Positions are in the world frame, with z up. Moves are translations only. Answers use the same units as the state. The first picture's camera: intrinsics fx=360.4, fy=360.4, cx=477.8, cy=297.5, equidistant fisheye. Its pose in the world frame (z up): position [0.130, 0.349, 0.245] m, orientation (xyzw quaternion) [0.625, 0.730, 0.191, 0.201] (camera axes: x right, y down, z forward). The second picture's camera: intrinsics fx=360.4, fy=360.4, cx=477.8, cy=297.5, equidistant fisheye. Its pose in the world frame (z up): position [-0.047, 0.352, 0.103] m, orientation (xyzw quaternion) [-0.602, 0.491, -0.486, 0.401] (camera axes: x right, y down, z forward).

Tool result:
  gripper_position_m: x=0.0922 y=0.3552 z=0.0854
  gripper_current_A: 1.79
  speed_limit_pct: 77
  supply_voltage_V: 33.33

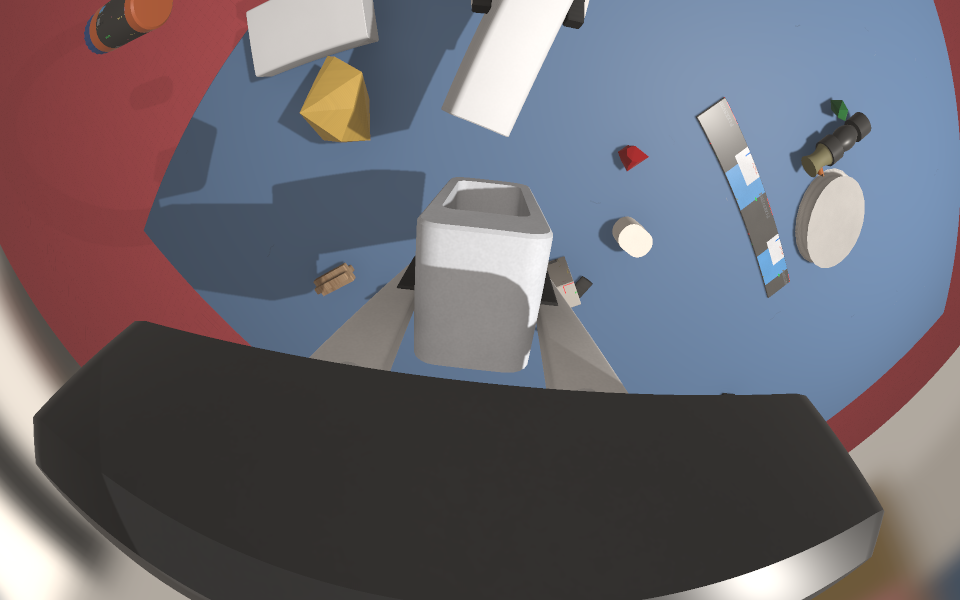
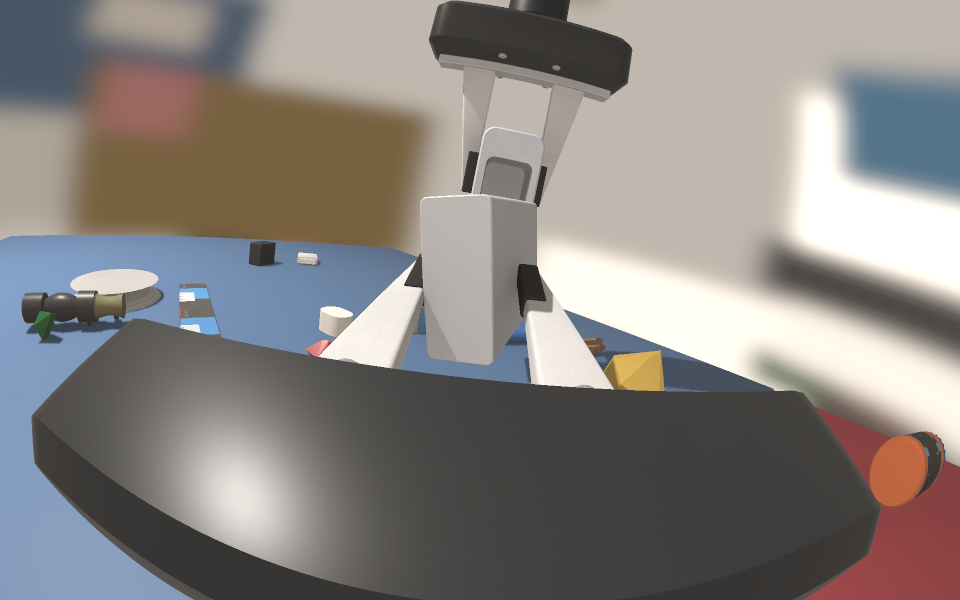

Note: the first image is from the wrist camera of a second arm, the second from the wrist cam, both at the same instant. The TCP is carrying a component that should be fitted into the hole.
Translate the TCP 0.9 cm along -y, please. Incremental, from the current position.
x=0.0000 y=-0.0090 z=0.0000
